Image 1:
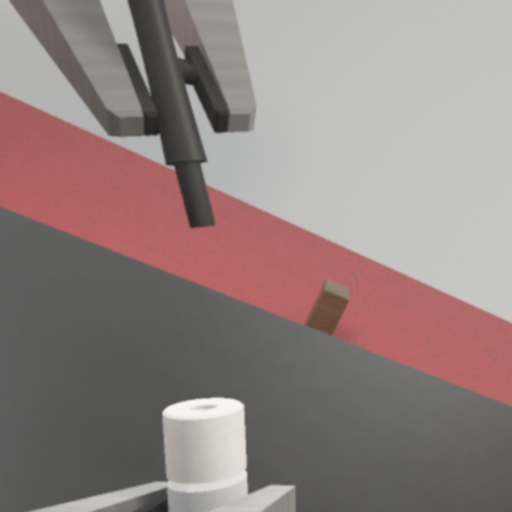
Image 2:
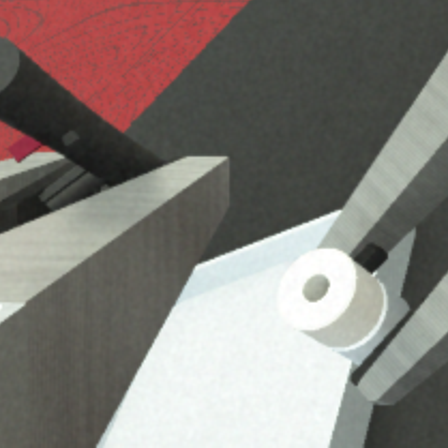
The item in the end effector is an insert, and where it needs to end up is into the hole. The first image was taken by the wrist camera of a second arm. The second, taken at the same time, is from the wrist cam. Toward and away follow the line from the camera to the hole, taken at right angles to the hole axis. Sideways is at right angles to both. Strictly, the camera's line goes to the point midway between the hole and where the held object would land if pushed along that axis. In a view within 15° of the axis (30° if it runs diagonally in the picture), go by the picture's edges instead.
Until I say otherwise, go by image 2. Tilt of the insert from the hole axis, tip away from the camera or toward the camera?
away
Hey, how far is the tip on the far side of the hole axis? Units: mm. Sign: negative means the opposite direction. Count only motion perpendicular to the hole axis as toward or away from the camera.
+1.1
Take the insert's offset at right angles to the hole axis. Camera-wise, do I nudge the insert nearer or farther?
nearer
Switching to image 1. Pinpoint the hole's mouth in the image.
(203, 406)
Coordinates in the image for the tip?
(203, 226)
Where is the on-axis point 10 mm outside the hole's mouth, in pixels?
(200, 345)
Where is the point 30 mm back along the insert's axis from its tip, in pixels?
(150, 20)
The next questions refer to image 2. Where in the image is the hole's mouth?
(315, 287)
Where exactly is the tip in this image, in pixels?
(202, 218)
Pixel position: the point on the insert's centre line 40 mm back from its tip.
(28, 100)
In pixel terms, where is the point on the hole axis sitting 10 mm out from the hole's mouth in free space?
(283, 265)
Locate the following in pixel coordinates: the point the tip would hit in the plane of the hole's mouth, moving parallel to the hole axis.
(307, 287)
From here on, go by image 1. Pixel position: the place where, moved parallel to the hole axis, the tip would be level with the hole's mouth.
(212, 405)
